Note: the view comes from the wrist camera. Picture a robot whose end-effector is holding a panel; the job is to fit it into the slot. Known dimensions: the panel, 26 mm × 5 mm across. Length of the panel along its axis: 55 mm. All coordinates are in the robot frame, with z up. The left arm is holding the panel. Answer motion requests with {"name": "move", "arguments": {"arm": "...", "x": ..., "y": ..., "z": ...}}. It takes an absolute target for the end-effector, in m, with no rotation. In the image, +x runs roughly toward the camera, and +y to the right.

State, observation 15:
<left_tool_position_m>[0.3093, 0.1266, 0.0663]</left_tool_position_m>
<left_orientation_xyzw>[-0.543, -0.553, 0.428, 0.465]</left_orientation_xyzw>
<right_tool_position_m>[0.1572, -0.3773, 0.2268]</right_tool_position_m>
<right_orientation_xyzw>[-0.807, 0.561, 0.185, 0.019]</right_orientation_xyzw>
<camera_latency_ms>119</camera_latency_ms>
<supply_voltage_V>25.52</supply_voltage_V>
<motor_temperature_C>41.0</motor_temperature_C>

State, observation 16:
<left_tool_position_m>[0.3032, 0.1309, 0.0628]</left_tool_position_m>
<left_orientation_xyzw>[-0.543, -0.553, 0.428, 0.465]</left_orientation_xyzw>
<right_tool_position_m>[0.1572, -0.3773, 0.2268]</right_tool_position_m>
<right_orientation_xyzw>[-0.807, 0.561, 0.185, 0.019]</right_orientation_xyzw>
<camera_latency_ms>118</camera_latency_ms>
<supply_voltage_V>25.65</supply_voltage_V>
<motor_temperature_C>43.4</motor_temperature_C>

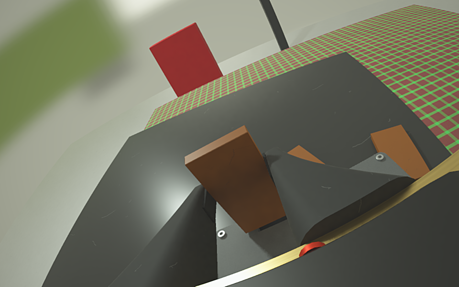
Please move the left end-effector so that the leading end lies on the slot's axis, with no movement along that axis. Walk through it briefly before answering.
Now at [0.3032, 0.1309, 0.0628]
Move by [0.0002, 0.0067, 0.0000]
x: 0.3032 + 0.0002 = 0.3034
y: 0.1309 + 0.0067 = 0.1376
z: 0.0628 + 0.0000 = 0.0628
Answer: {"name": "move", "arguments": {"arm": "left", "x": 0.3034, "y": 0.1376, "z": 0.0628}}

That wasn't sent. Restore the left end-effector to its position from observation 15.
{"name": "move", "arguments": {"arm": "left", "x": 0.3093, "y": 0.1266, "z": 0.0663}}

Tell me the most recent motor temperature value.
43.4 C
